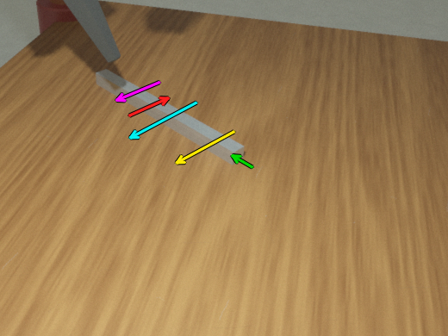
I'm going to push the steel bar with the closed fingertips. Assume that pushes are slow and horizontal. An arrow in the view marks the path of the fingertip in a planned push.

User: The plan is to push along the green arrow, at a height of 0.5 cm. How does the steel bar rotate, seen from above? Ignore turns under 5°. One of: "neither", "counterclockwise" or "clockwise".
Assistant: neither
